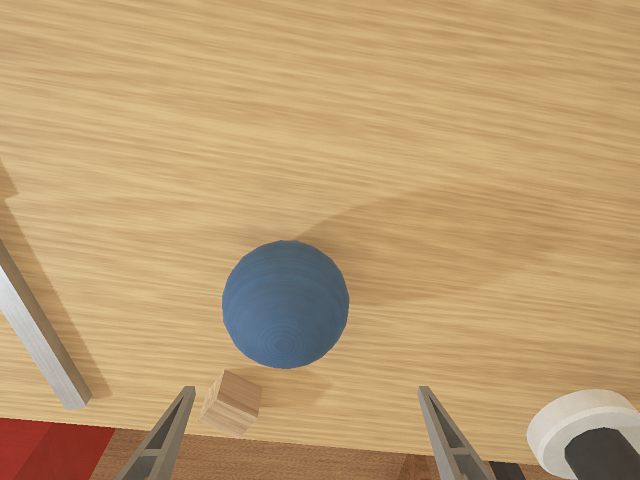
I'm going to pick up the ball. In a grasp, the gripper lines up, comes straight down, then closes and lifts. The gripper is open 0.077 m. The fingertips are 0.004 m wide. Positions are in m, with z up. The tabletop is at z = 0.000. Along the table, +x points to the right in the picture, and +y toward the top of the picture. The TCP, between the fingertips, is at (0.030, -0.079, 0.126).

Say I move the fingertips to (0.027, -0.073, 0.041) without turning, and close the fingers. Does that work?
No.

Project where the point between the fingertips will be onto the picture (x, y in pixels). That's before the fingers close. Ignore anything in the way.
(303, 258)
